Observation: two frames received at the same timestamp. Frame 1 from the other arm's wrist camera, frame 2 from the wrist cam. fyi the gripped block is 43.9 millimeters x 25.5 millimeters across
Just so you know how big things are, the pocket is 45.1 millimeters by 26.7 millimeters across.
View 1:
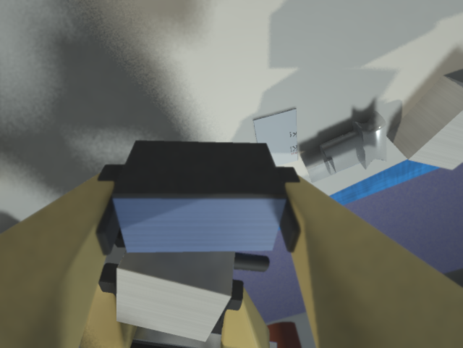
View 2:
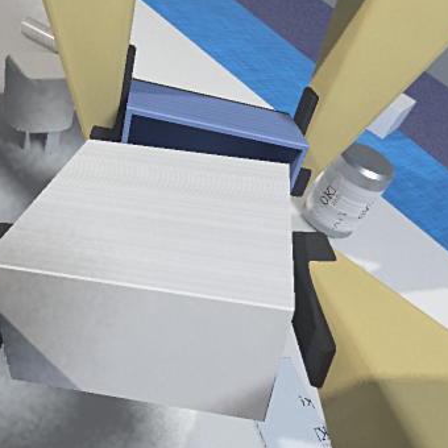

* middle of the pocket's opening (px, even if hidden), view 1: (201, 219)
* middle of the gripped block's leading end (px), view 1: (183, 253)
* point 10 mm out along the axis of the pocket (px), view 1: (201, 237)
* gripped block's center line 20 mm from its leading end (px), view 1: (176, 279)
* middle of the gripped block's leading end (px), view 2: (183, 202)
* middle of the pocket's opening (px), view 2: (207, 179)
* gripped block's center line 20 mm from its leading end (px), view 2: (167, 251)
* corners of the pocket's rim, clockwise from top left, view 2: (131, 113), (303, 150), (270, 233), (116, 206)
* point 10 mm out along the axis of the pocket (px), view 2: (210, 197)
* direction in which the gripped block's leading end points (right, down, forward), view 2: [0.15, -0.58, 0.80]
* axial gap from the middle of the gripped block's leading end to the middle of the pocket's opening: 18 mm
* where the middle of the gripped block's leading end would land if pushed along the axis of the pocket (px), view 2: (181, 168)
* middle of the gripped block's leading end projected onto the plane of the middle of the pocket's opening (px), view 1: (181, 223)
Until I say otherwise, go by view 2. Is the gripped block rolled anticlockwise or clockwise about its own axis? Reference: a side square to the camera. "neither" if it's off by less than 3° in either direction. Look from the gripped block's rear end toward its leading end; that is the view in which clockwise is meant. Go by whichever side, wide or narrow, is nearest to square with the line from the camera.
anticlockwise
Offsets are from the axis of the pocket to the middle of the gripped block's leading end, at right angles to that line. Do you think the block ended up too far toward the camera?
Yes
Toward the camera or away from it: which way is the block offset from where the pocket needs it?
Toward
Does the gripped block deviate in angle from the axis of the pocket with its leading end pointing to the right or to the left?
right
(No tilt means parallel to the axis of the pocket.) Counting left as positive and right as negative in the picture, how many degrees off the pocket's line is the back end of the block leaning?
12°
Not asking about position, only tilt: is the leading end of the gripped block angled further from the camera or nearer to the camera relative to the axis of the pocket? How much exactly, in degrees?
2° further
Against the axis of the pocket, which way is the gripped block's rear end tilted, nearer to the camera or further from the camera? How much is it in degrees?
2° nearer
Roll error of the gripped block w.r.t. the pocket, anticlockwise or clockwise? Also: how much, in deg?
10° anticlockwise
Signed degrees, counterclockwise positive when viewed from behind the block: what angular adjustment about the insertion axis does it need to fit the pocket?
-10
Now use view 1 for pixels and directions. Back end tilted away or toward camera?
away
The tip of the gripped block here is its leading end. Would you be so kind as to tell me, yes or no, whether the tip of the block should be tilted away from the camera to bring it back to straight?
Yes
